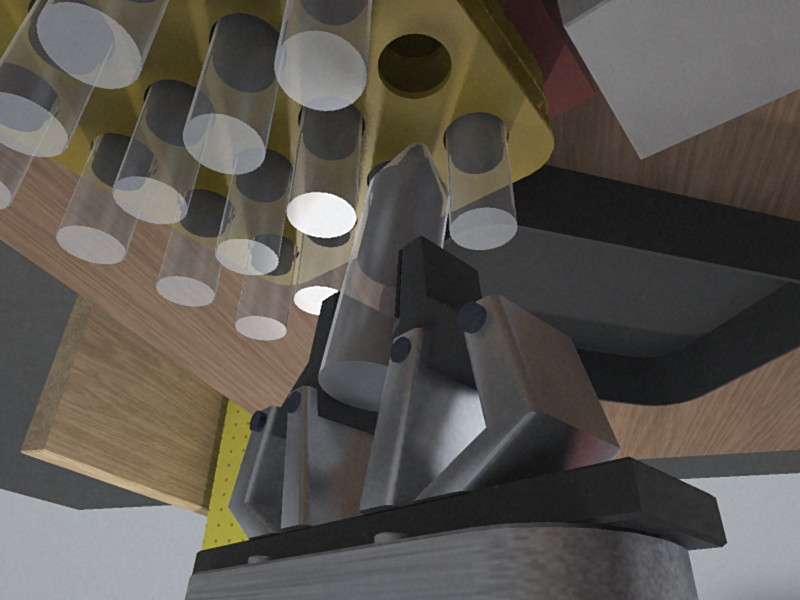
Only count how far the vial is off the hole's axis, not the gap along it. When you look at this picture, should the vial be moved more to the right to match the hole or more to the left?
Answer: left

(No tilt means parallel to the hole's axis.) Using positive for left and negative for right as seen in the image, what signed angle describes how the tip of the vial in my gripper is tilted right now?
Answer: -8°

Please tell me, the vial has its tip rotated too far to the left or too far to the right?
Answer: Too far to the right.

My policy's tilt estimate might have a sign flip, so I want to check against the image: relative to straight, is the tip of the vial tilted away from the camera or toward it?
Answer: The tip is tilted away from the camera.
